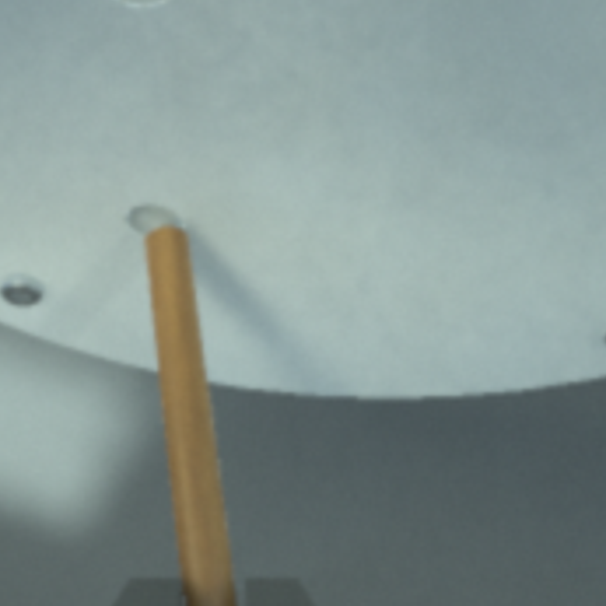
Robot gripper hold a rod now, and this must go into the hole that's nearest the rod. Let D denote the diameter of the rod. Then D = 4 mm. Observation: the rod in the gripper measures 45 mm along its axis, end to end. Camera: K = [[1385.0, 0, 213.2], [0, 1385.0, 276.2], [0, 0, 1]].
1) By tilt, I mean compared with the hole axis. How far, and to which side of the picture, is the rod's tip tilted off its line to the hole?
11.6° to the left
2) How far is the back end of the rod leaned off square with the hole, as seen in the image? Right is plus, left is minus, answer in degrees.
11.6°
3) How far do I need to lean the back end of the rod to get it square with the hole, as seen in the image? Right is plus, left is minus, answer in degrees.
-11.6°
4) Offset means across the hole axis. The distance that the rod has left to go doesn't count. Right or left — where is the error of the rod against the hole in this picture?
Right
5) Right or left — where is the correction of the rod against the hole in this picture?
Left
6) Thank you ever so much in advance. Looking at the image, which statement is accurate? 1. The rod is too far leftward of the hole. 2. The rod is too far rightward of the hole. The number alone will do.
2
